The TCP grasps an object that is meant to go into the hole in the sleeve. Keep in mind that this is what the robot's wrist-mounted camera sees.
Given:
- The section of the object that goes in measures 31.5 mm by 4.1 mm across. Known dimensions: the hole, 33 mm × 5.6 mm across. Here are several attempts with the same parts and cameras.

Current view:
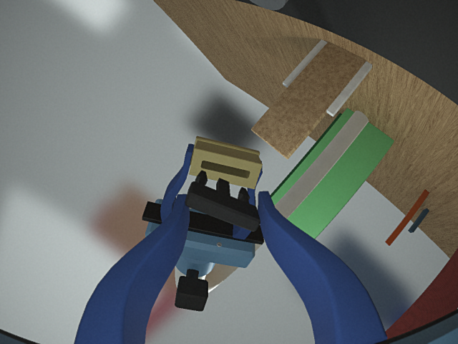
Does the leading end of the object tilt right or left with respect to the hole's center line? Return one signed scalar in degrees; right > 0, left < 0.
0.3
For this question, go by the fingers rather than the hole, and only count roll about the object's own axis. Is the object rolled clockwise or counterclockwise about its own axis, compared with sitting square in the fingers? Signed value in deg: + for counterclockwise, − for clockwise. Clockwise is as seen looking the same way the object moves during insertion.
-26.3
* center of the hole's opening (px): [225, 169]
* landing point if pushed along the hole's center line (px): [222, 168]
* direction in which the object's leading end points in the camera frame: [-0.04, -0.36, 0.93]
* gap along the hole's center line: 23.6 mm

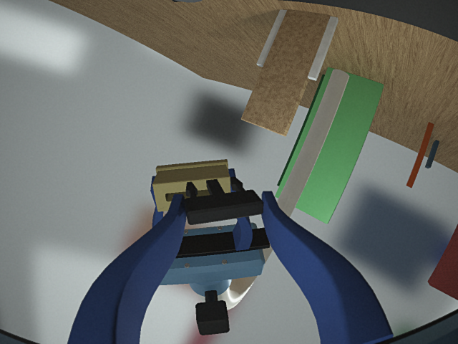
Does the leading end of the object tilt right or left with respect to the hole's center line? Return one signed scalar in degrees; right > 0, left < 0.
-8.0
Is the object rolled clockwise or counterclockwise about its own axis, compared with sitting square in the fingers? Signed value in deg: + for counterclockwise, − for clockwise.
0.0
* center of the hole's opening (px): [192, 195]
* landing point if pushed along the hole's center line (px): [211, 180]
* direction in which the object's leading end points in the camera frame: [-0.26, -0.36, 0.90]
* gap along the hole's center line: 3.7 mm

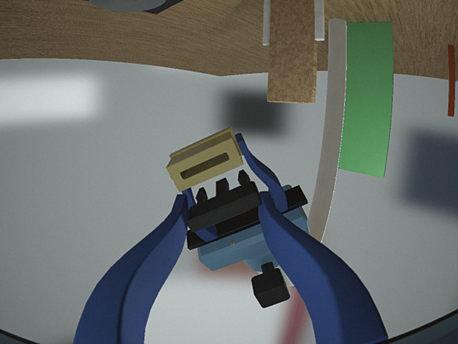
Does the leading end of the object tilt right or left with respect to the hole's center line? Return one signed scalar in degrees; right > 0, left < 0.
-0.2
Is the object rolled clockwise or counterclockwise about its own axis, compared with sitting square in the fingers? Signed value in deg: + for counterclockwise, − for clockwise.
23.1
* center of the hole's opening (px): [204, 166]
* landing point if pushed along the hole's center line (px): [221, 172]
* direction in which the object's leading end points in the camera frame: [-0.05, -0.36, 0.93]
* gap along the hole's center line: 16.4 mm
